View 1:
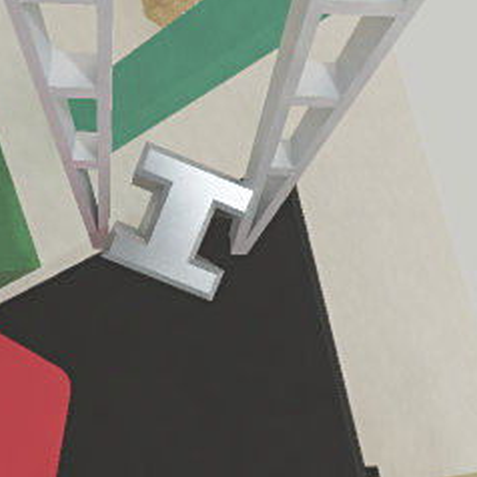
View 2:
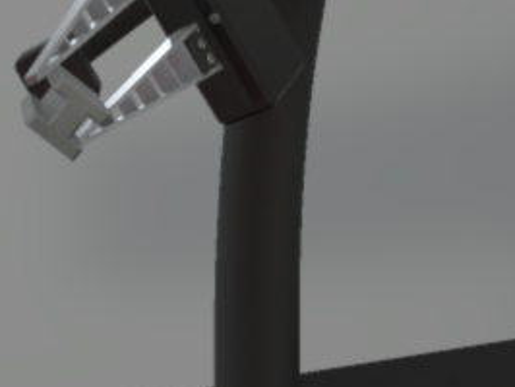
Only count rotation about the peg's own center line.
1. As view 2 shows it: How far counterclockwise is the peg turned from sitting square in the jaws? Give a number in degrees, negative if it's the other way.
20

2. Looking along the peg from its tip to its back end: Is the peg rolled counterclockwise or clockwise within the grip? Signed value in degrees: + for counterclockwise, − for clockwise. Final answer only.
20

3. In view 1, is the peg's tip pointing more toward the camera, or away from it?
Away

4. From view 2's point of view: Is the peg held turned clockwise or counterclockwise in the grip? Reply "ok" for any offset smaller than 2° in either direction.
Counterclockwise

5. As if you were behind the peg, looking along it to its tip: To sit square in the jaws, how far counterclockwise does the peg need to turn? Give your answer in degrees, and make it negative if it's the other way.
20
